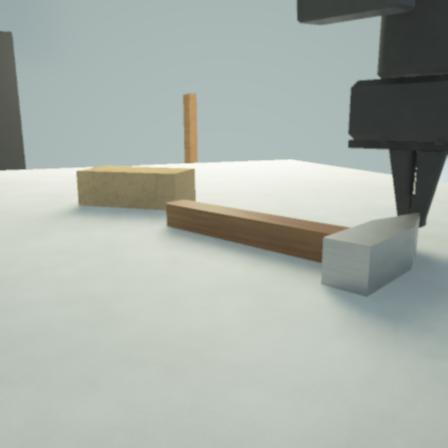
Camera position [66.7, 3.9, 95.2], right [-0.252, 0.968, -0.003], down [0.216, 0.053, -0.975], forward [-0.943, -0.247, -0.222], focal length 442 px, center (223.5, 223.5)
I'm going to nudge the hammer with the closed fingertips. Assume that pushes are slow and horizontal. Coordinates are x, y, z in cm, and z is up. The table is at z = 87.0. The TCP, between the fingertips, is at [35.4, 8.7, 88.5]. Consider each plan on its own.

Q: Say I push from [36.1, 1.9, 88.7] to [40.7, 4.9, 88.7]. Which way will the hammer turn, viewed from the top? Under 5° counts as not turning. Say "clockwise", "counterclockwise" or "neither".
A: counterclockwise

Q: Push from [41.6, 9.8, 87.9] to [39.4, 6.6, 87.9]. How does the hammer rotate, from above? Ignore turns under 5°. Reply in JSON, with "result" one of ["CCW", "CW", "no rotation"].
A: {"result": "CCW"}

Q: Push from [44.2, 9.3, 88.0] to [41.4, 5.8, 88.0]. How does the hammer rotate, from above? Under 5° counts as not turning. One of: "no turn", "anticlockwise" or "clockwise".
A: no turn
